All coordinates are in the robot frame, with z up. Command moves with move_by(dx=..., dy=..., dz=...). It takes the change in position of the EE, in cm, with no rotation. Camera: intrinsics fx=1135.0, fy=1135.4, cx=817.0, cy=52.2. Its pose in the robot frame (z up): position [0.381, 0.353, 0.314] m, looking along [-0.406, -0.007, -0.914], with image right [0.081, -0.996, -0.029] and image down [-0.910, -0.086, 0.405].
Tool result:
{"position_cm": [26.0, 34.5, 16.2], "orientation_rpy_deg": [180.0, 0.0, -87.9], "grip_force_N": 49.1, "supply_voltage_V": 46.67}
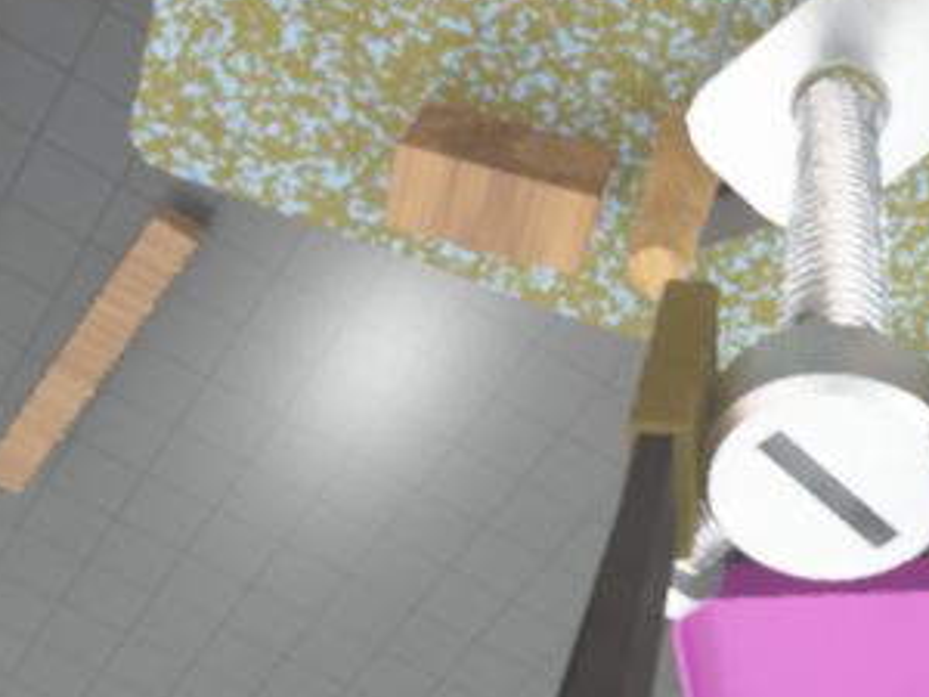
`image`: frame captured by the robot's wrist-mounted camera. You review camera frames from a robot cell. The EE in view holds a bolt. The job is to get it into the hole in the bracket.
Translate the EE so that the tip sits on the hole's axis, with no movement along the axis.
move_by(dx=0.1, dy=0.0, dz=0.0)
